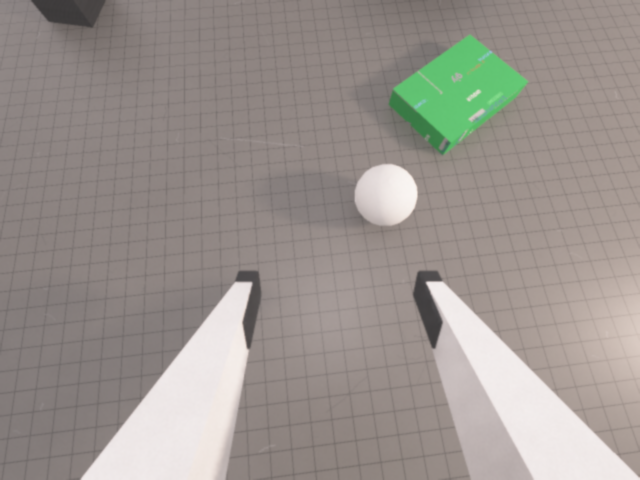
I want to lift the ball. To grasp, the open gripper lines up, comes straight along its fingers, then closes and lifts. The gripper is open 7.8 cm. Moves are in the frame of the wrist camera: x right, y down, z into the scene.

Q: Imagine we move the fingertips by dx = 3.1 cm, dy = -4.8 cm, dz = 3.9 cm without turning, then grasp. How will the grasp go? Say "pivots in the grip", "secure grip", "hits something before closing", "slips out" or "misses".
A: secure grip

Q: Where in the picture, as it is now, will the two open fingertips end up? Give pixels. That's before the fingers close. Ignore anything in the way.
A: (321, 197) and (446, 198)
